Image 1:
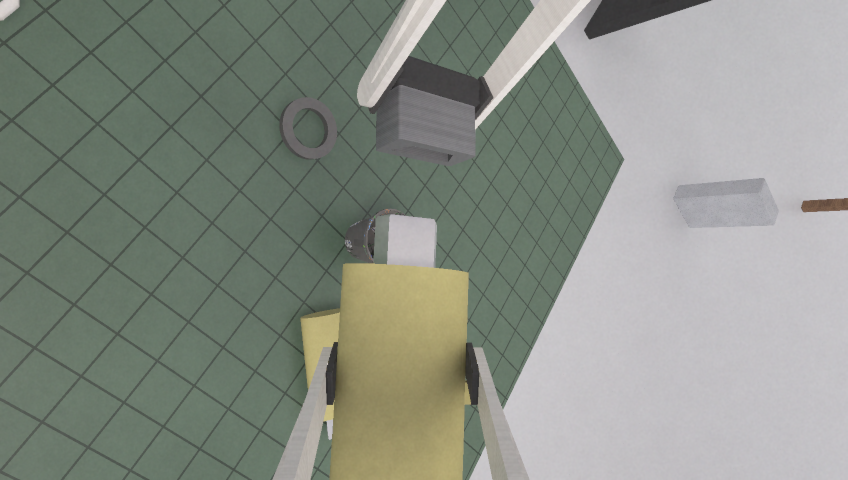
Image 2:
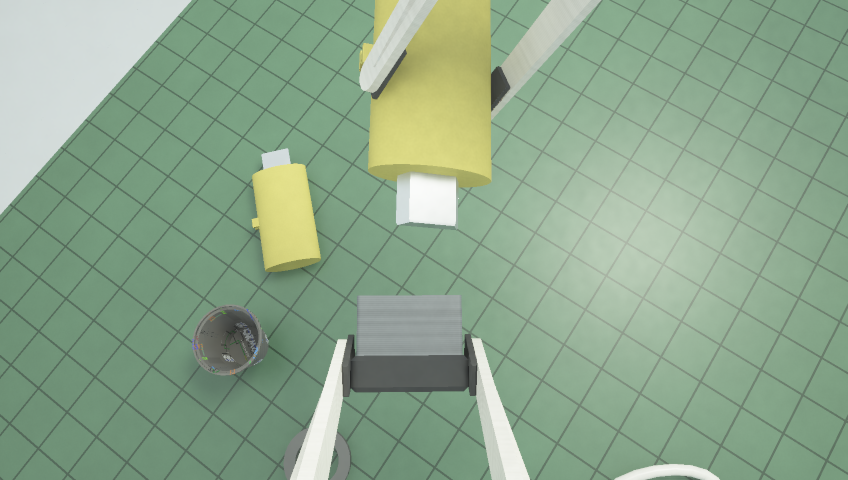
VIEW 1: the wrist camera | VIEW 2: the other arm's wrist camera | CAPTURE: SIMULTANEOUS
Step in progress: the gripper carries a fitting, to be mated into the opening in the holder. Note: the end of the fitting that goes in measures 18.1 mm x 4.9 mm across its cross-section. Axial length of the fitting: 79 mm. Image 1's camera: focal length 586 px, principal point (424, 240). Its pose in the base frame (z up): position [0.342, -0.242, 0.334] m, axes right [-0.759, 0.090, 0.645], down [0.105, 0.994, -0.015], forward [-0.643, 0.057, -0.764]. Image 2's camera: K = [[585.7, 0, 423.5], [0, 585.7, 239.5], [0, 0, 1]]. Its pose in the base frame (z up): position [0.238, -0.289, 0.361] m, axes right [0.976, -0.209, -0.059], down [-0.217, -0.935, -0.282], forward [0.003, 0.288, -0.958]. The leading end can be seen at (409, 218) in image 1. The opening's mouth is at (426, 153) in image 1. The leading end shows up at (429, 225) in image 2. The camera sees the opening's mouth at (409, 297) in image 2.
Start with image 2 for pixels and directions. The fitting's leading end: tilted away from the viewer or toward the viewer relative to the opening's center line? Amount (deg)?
Toward, 2°

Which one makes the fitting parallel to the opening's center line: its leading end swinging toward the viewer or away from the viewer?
Away

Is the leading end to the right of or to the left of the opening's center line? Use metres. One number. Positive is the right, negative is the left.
+0.006

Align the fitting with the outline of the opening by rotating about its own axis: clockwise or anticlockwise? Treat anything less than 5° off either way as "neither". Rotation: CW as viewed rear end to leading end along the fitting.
Clockwise
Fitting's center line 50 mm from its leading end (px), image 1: (401, 404)
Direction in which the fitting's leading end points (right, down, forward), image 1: [0.04, -0.99, 0.15]
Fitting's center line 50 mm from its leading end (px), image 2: (433, 59)
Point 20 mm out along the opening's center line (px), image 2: (409, 224)
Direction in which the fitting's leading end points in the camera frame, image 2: [-0.02, 0.98, -0.21]
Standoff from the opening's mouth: 0.020 m
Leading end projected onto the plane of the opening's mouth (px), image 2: (430, 297)
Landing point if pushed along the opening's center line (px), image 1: (410, 149)
